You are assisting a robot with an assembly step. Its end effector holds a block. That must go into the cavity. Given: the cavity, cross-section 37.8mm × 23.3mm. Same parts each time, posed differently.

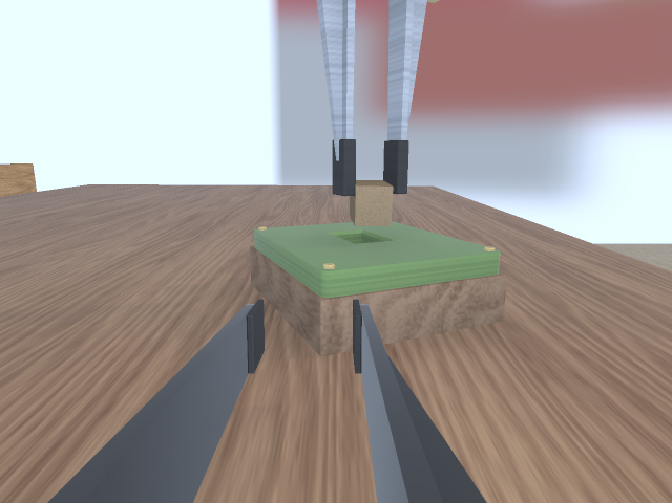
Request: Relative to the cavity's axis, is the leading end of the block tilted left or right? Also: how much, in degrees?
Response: left, 1 deg
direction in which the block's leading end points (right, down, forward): [-0.02, 0.97, 0.25]

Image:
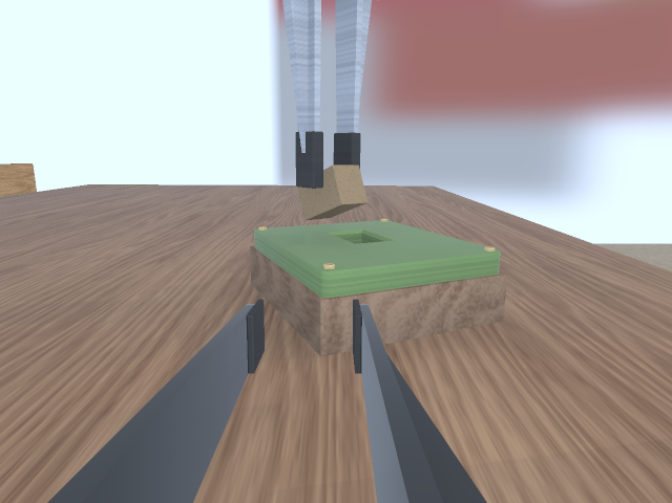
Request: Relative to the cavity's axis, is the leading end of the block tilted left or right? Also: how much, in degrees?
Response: right, 14 deg
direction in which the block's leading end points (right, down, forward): [0.22, 0.97, -0.07]

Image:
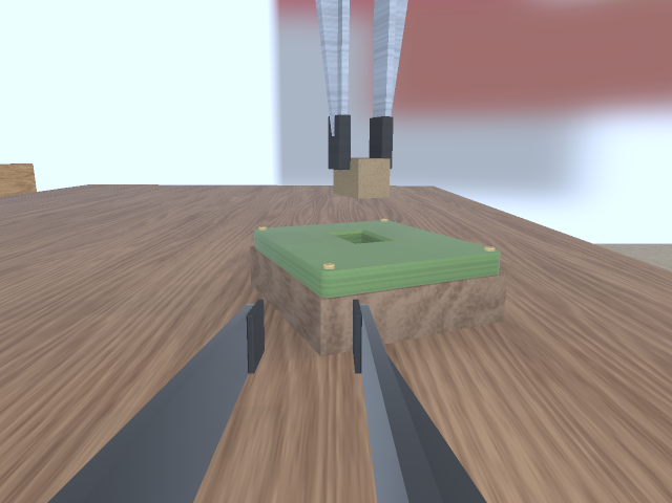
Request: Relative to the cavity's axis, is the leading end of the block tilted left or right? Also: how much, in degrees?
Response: 0 deg
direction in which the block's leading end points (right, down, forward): [0.00, 0.98, 0.22]

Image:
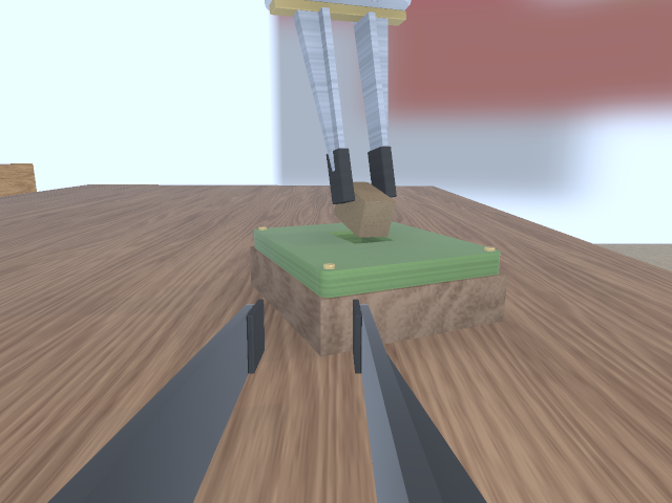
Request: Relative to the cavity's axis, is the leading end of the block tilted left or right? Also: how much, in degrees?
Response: left, 11 deg
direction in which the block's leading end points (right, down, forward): [-0.18, 0.89, 0.42]

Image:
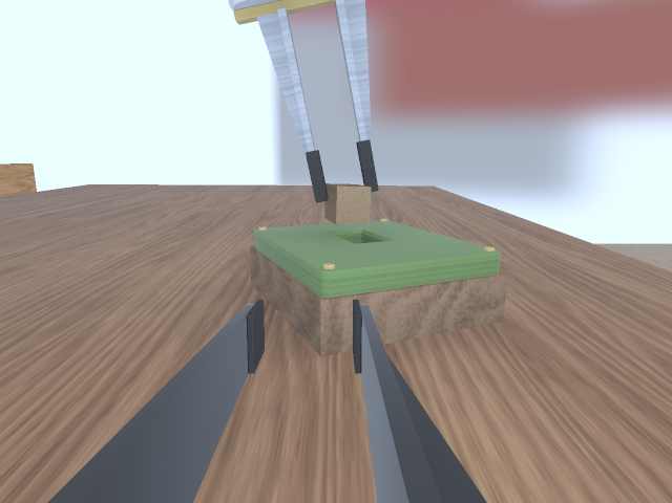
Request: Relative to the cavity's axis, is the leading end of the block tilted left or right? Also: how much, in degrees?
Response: left, 1 deg
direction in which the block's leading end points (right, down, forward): [-0.03, 0.98, 0.18]
